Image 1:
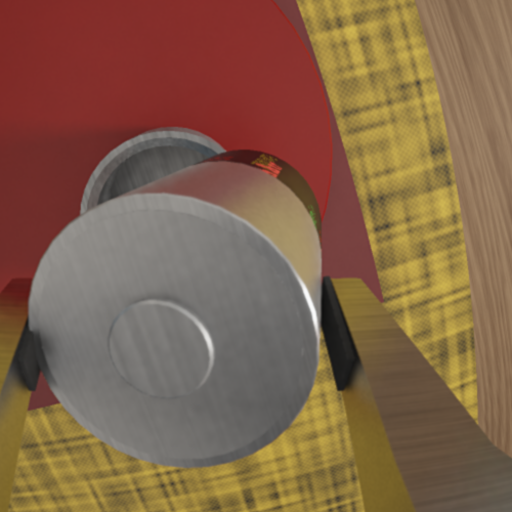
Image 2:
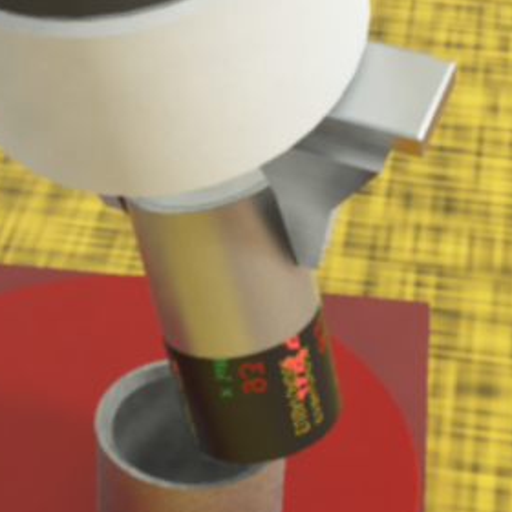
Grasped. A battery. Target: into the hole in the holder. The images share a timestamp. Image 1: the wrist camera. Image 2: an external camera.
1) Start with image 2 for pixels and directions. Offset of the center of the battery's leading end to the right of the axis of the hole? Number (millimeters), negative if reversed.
15

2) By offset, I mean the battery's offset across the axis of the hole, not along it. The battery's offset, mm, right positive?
15 mm

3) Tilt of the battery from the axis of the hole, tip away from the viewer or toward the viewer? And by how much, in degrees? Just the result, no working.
Toward, 6 deg

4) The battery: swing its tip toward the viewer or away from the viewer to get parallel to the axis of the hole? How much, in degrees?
Away, 6 deg

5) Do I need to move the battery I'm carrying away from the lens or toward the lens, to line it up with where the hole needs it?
I need to move it away from the lens.

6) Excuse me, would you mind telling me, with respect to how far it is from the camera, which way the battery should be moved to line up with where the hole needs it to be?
Farther from the camera

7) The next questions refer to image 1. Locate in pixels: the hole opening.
(168, 221)

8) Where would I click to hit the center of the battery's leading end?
(244, 226)

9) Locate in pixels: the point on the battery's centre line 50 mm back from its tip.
(187, 310)

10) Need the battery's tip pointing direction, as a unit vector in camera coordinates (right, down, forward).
[0.25, -0.16, 0.96]

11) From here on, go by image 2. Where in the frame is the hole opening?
(190, 421)

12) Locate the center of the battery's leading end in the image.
(263, 414)

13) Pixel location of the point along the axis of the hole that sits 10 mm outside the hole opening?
(191, 386)

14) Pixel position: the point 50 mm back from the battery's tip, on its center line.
(215, 214)

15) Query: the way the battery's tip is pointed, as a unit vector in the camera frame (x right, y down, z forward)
[0.23, 0.84, 0.49]

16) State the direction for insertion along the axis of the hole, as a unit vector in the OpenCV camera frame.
[0.01, 0.80, 0.60]

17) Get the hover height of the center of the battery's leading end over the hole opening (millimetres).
8 mm

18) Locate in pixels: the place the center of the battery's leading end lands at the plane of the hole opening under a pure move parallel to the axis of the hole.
(262, 443)

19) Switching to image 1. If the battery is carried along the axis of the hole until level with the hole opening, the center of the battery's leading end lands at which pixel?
(240, 218)

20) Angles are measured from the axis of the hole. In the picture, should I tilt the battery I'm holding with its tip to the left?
Yes

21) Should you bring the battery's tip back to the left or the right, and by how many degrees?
The left, 14°
